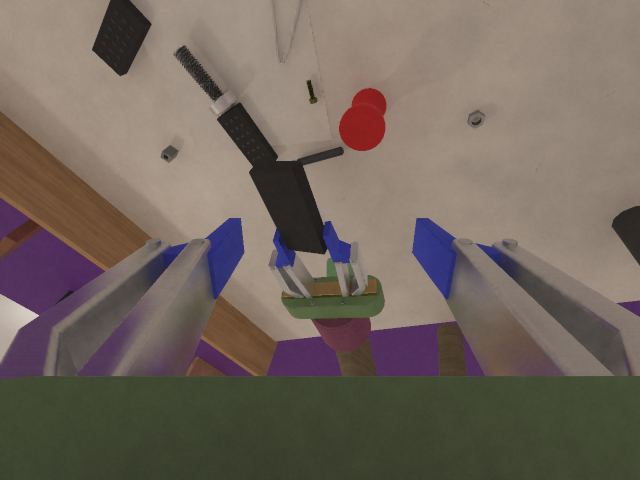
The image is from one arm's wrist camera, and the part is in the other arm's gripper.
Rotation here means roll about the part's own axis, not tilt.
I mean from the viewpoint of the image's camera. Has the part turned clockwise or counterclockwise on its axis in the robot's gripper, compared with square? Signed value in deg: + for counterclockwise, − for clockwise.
-15

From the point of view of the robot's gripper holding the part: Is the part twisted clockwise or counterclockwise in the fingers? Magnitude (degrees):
Counterclockwise, 15 deg
